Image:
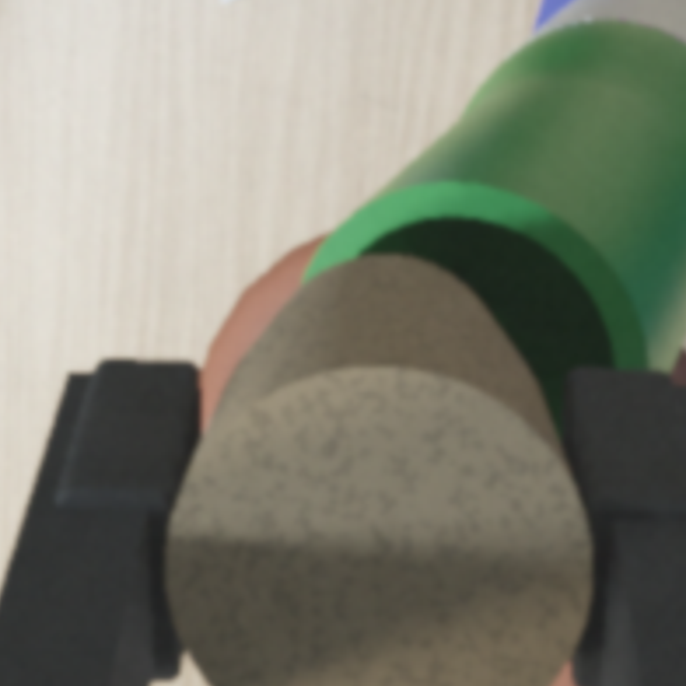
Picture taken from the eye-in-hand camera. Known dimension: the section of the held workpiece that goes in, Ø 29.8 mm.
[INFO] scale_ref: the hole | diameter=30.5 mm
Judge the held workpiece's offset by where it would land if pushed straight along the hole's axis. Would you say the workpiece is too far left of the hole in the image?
Yes
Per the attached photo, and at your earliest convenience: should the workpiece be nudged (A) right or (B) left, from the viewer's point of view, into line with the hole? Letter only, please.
A
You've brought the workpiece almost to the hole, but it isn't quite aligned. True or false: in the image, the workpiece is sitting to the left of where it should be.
True
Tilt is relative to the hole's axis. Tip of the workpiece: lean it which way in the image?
Right
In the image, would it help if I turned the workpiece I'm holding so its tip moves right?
Yes
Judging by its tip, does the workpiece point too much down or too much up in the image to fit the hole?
down
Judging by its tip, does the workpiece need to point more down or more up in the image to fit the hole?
up
